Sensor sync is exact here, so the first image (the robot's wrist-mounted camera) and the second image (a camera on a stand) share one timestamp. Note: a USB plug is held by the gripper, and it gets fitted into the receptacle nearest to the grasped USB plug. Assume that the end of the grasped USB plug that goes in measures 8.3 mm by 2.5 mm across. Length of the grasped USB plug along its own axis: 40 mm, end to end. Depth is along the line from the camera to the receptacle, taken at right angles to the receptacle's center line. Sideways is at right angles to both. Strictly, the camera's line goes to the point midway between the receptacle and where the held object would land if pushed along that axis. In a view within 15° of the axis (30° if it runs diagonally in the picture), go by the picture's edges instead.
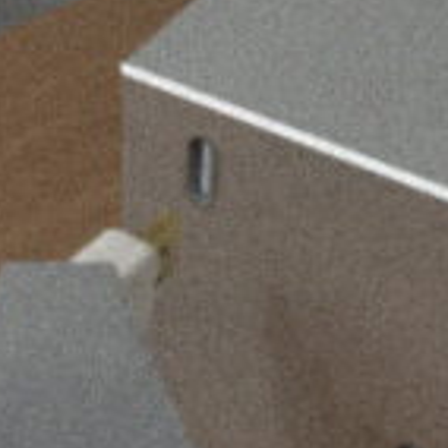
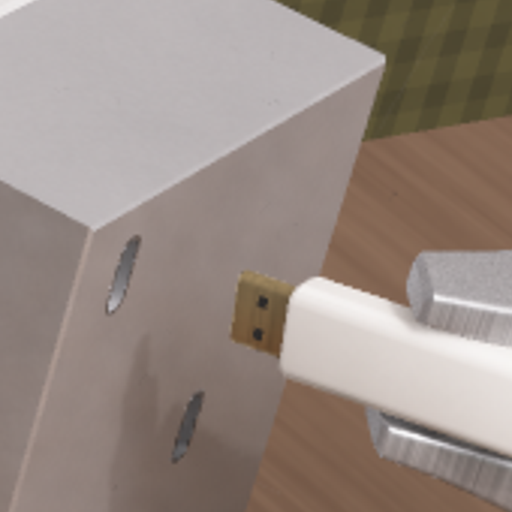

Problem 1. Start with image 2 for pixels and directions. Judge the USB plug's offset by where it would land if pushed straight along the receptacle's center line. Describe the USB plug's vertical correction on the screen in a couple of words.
Move it down

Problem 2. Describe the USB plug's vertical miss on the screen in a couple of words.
Too far up

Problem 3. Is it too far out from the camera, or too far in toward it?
Too far out from the camera, 2.6 mm.

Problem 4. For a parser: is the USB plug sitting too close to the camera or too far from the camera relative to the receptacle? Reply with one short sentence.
It is too far from the camera.

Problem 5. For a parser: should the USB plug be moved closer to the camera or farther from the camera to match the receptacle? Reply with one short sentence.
It should be moved closer to the camera.

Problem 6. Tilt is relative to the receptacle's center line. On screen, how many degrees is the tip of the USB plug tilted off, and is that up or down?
8.0°, down

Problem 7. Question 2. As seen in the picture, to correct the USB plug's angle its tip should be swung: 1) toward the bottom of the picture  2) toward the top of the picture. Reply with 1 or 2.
2

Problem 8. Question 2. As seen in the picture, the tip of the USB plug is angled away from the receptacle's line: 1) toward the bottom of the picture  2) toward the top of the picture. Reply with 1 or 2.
1

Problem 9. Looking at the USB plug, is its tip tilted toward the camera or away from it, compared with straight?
away

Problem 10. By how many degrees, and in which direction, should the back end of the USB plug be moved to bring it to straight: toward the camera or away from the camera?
4.1°, away from the camera

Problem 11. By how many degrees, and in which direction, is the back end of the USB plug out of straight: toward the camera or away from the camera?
4.1°, toward the camera
